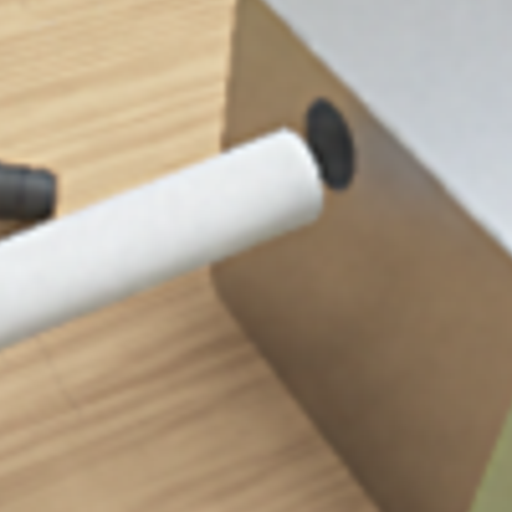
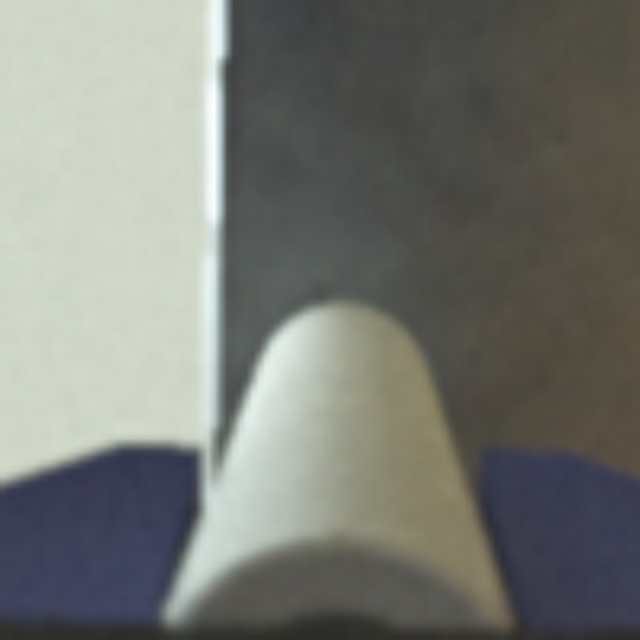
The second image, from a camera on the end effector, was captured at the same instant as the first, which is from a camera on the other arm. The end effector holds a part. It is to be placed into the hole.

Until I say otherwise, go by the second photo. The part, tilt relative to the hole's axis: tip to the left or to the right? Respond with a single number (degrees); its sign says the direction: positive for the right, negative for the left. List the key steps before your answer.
Tip at (343, 388)
50 mm back along its center line: (341, 478)
If it were straight, that would be at (270, 484)
The difference has a component of 71.1 px to the right
At about 15.76 px/mm, that's 71.1 / 15.76 = 4.5 mm
Its rear end leans asin(4.5 / 50) = 5° that way, so its tip points to the left
Final answer: -5
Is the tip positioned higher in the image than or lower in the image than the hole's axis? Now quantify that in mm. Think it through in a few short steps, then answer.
Tip at (343, 388), hole at (351, 425)
Gap along the axis ≈ 8.7 mm
Pushed straight in, it lands at (352, 376)
Its miss has a component of 48.7 px toward the top of the picture
Scale that way ≈ 11.04 px/mm
Offset = 48.7 / 11.04 = 4.4 mm
Final answer: higher, 4.4 mm
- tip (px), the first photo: (296, 176)
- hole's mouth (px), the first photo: (329, 145)
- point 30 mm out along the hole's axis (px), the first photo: (163, 197)
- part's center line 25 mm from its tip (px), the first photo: (155, 234)
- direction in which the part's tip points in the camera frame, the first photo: [0.88, -0.40, 0.24]
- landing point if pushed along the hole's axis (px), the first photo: (343, 161)
